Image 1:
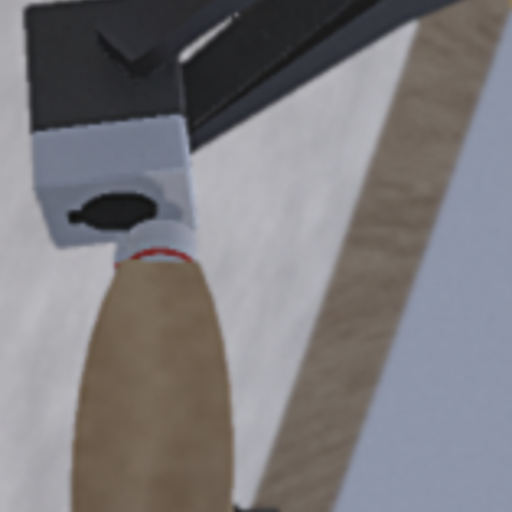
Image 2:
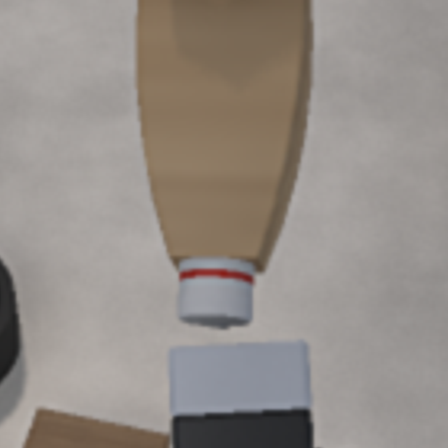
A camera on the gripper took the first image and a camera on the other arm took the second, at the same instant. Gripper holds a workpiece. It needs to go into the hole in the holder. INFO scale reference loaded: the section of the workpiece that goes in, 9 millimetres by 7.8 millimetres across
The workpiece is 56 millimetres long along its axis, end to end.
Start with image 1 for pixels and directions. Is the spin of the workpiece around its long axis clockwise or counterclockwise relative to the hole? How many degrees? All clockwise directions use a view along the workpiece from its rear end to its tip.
clockwise, 5°
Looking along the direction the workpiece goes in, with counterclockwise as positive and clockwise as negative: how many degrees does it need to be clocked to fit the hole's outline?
5°
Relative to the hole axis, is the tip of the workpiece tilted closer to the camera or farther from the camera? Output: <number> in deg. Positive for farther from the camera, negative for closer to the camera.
5
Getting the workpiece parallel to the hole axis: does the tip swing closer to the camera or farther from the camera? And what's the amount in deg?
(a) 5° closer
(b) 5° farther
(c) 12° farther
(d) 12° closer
a
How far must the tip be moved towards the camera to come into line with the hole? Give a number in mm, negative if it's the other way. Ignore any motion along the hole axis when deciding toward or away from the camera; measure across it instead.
2.0
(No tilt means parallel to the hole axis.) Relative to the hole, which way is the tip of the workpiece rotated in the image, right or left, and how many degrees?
Right, 6 degrees
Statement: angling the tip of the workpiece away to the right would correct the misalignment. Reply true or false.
false
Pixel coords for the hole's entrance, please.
(118, 212)
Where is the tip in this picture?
(162, 238)
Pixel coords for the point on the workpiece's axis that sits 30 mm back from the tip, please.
(155, 484)
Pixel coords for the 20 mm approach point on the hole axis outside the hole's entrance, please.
(132, 378)
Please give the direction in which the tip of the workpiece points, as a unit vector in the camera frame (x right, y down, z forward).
[0.00, -0.87, 0.49]
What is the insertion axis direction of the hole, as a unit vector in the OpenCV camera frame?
[-0.11, -0.91, 0.40]
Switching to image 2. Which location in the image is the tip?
(214, 321)
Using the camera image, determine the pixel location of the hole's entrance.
(238, 347)
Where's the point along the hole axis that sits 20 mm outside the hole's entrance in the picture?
(228, 160)
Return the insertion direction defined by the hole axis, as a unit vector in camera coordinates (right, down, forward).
[0.06, 1.00, -0.07]
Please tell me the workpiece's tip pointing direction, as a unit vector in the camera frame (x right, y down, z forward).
[-0.03, 0.99, -0.17]
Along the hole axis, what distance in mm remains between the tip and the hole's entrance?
2.6 mm
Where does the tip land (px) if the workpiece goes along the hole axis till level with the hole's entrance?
(215, 346)
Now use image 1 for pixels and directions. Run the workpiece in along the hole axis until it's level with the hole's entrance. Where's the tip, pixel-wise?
(160, 217)
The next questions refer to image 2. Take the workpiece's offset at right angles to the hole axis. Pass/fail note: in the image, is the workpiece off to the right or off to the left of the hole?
Off to the left
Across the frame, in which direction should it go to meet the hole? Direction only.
right
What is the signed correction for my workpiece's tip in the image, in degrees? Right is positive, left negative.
6°
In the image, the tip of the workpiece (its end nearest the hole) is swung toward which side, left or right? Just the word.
left
